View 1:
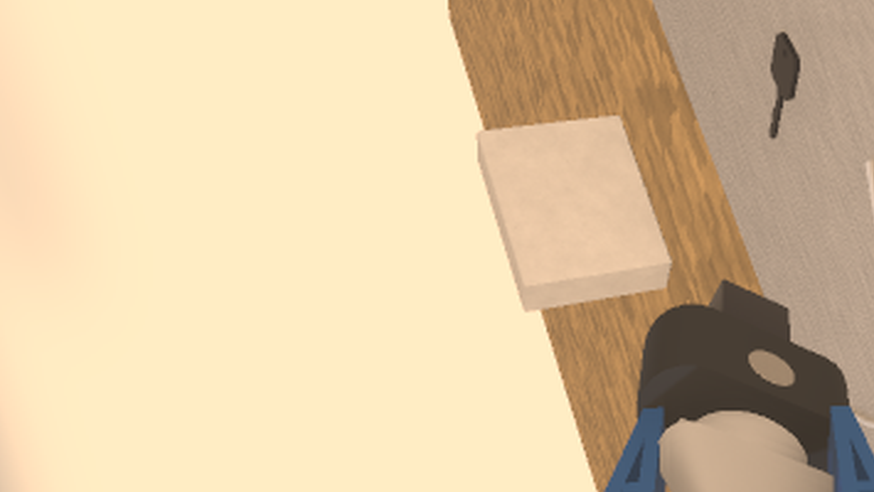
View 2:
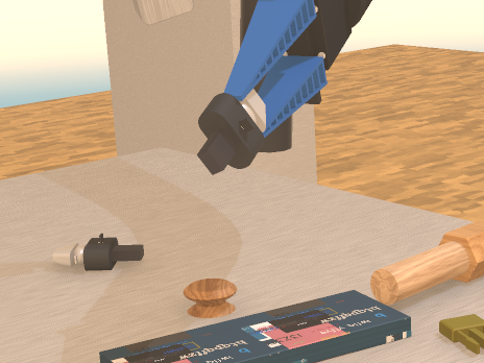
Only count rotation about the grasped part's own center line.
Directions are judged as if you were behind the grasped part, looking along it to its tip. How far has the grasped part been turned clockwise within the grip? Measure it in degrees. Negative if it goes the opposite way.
27
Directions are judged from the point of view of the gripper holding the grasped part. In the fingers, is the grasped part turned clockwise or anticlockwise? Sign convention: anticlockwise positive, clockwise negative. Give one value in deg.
-27
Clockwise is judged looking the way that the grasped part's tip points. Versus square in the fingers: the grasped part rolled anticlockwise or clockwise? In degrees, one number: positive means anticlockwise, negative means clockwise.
-27
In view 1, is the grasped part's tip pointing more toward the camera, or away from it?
Away
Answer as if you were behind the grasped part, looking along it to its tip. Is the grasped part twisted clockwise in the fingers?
Yes
